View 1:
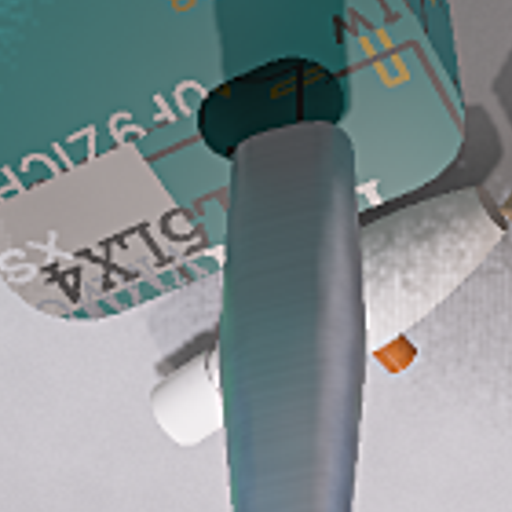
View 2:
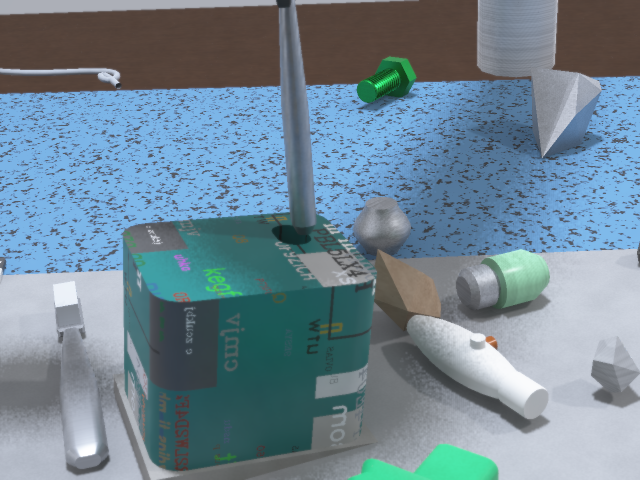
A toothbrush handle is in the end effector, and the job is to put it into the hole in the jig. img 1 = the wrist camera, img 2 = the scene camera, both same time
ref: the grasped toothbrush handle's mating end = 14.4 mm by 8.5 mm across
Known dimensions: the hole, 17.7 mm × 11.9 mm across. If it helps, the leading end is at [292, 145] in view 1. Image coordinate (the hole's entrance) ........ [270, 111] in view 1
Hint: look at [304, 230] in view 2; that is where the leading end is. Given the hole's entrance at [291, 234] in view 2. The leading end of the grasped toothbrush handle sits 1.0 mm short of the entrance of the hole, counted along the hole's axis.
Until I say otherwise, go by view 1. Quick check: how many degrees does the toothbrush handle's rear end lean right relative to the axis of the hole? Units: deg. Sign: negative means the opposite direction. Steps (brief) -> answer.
Leading end at [292, 145]
50 mm back along its center line: [292, 385]
If it were straight, that would be at [289, 441]
The difference has a component of 1.7 px right
At about 10.8 px/mm, that's 1.7 / 10.8 = 0.2 mm
Its rear end leans asin(0.2 / 50) = 0° that way
So: 0

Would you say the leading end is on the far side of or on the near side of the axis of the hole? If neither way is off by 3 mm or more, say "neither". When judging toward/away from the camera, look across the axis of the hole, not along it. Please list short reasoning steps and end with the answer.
View 1: leading end at [292, 145], hole at [270, 111]
View 2: leading end at [304, 230], hole at [291, 234]
Let g be the gap along the axis, d the offset away from view 1's camera, and s the offset to the right in view 1
s ≈ 2.7 mm
In view 1 it looks 3.9 mm out along the axis: 0.54 g + 0.84 d - 0.01 s = 3.9
In view 2 it looks 1.7 mm out along the axis: 0.92 g - 0.06 d + 0.38 s = 1.7
Solving: g = 1.0 mm, d = 4.0 mm
So: far side

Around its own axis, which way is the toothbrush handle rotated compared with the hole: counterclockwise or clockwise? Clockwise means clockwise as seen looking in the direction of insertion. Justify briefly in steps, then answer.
Across its leading end, its midline runs from [257, 153] to [327, 136]
Matched to the hole, that would run from [260, 160] to [324, 130]
So it's rolled about 13° clockwise
So: clockwise

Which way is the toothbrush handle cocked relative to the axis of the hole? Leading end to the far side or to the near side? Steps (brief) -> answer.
If it were straight, the toothbrush handle would be seen about 34° from end-on
It's seen about 26° from end-on
Its rear end leans 34 - 26 = 8° to the near side, so its leading end points to the far side
So: far side

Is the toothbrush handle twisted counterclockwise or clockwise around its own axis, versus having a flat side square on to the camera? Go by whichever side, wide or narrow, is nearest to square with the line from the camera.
counterclockwise

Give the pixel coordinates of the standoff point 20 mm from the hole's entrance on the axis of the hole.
[267, 211]

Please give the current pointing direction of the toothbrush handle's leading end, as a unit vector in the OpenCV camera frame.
[0.00, -0.59, 0.81]

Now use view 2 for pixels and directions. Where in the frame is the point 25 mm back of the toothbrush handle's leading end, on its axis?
[298, 162]

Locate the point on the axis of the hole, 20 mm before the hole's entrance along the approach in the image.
[294, 180]

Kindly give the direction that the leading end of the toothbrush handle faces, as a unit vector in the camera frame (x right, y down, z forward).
[0.06, 0.93, 0.37]

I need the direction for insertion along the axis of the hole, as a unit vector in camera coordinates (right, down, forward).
[-0.07, 0.92, 0.39]

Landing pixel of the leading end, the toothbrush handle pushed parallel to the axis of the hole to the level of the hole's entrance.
[303, 233]

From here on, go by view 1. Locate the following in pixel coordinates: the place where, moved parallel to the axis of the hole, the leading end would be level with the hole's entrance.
[292, 140]

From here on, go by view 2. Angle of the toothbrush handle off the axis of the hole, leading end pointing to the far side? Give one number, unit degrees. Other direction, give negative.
-1
